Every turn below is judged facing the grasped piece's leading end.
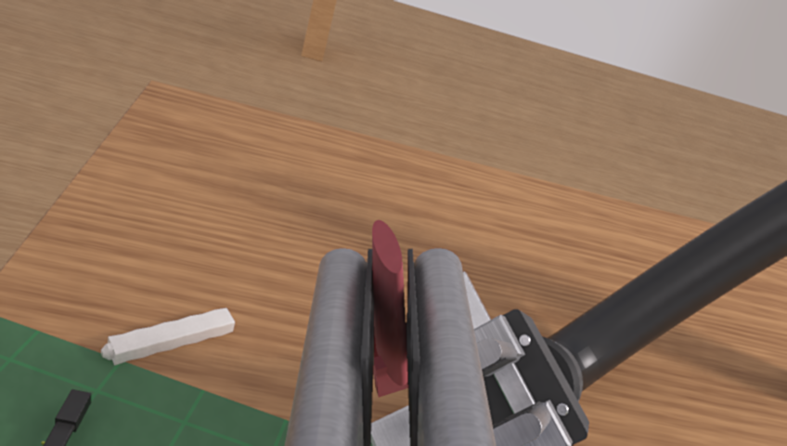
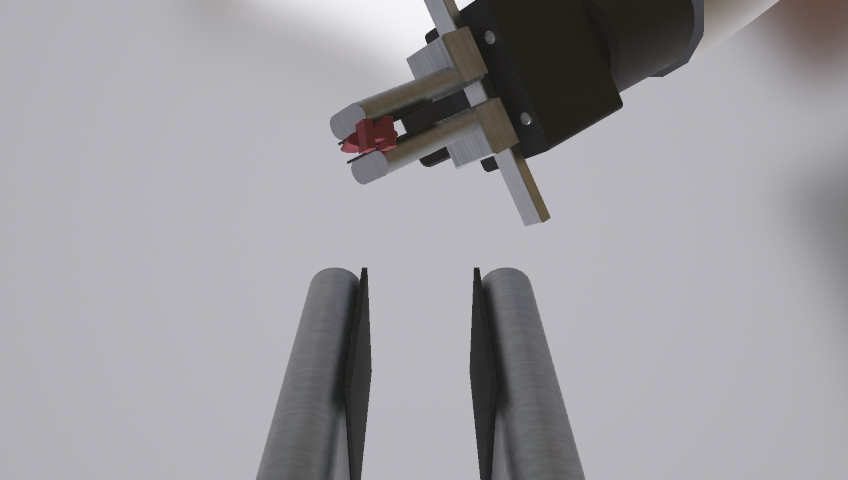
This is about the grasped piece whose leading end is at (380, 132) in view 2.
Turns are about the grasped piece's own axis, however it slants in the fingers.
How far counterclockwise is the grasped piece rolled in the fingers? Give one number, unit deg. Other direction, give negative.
-17.6
